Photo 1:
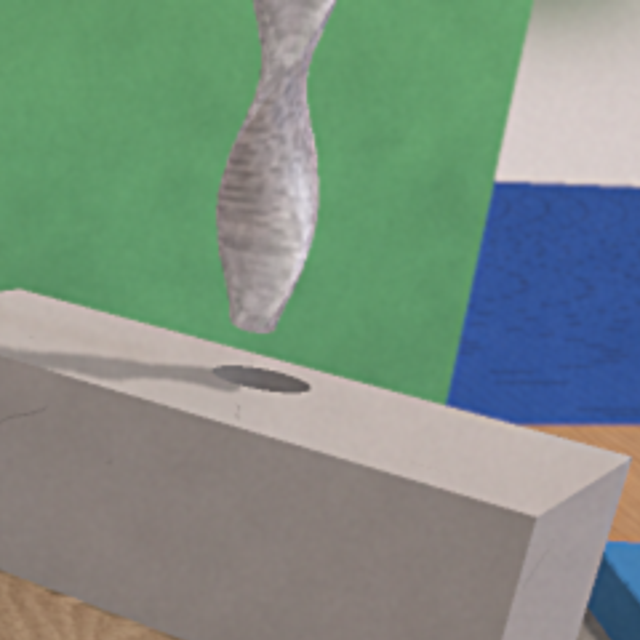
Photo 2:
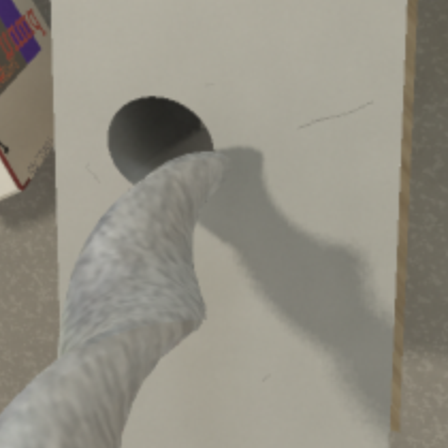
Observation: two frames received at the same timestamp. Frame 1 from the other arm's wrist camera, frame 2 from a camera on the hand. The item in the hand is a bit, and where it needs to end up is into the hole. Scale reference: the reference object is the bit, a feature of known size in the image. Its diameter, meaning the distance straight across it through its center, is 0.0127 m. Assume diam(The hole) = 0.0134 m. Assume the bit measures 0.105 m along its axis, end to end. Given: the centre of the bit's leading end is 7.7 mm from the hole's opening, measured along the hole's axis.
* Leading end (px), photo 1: x=252, y=323
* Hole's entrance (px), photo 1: x=261, y=378
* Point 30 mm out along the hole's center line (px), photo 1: x=309, y=145
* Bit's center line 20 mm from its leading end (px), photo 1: x=272, y=161
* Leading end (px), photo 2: x=183, y=181
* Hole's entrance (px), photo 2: x=159, y=146
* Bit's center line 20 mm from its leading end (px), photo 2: x=146, y=271
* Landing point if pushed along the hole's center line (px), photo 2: x=196, y=157
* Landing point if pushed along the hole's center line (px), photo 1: x=241, y=381
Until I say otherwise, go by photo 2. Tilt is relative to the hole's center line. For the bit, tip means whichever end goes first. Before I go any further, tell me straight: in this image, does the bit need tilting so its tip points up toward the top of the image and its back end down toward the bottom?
No
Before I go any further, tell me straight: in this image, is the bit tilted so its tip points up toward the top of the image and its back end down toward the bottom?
Yes
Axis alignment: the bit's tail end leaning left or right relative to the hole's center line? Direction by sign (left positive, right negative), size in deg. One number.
-2
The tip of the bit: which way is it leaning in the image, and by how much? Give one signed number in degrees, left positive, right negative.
2°
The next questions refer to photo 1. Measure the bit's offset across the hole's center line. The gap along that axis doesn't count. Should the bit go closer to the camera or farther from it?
Farther
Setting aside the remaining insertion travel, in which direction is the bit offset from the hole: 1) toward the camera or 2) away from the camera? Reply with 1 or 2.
1
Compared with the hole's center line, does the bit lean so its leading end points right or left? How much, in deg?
4° right
